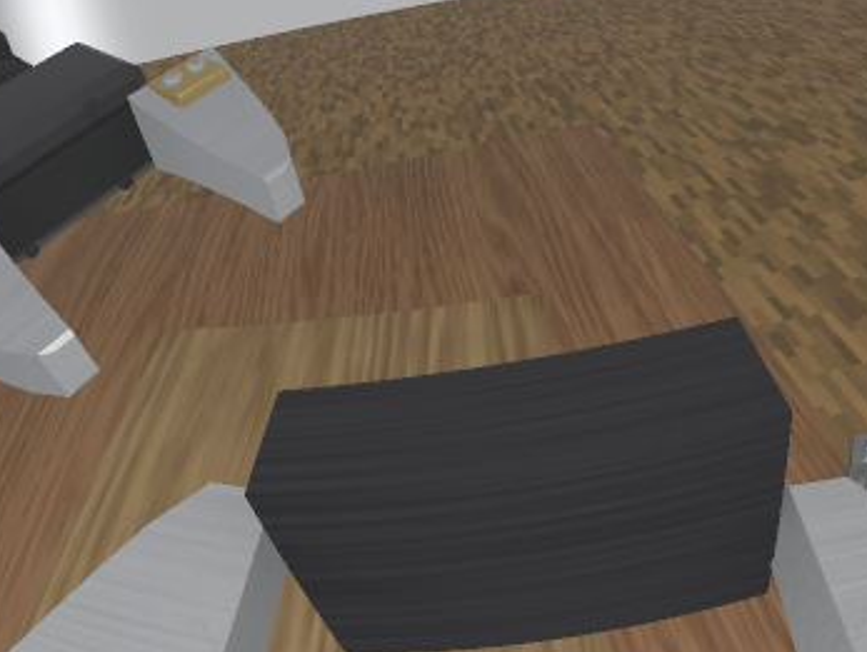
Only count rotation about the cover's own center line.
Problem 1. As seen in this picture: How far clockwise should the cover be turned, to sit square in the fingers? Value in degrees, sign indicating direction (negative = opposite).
+11

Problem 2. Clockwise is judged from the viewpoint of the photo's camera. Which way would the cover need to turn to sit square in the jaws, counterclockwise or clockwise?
Clockwise

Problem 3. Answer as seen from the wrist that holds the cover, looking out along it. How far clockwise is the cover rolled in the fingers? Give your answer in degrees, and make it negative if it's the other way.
-11

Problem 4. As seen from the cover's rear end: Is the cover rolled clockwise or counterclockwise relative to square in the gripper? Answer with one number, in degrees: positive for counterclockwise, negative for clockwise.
+11
